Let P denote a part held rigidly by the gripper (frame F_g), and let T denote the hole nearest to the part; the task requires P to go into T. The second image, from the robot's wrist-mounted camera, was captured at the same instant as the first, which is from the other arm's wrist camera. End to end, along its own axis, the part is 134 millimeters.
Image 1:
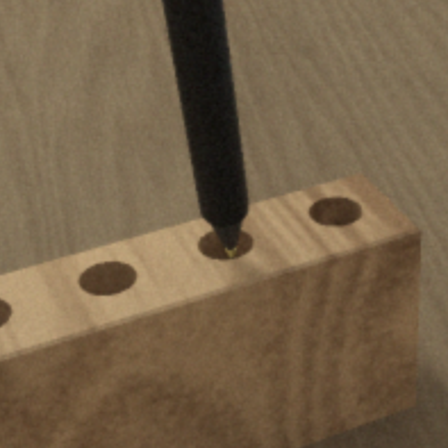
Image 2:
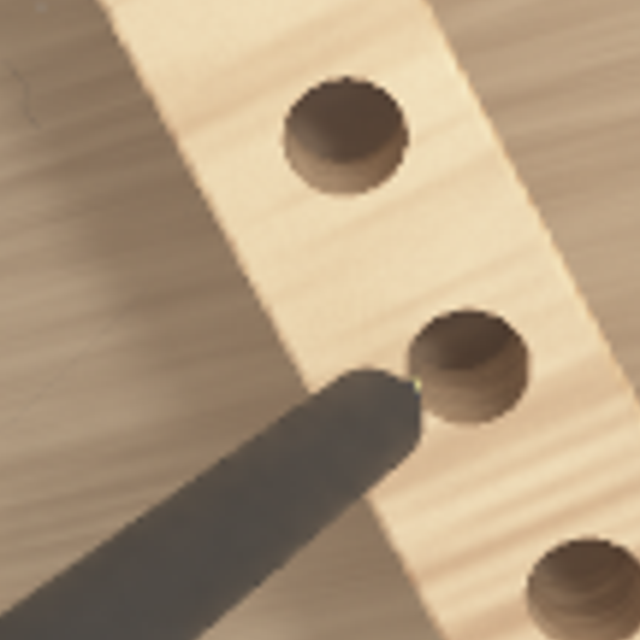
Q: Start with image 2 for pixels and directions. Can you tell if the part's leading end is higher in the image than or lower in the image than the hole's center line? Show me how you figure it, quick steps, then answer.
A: Leading end at [415, 384], hole at [467, 367]
Gap along the axis ≈ 0.3 mm
Pushed straight in, it lands at [414, 383]
Its miss has a component of 18.9 px down in the image
Scale that way ≈ 10.16 px/mm
Offset = 18.9 / 10.16 = 1.9 mm
Answer: Lower
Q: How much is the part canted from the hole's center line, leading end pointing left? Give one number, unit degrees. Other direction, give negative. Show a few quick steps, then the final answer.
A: Leading end at [415, 384]
50 mm back along its center line: [244, 516]
If it were straight, that would be at [436, 536]
The difference has a component of 192.4 px left
At about 13.4 px/mm, that's 192.4 / 13.4 = 14.4 mm
Its rear end leans asin(14.4 / 50) = 17° that way, so its leading end points right
Answer: -17
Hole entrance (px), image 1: [225, 243]
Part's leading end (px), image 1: [232, 255]
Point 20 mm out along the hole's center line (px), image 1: [218, 158]
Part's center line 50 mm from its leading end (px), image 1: [203, 70]
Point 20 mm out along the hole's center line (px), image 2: [479, 419]
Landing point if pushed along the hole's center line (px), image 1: [232, 257]
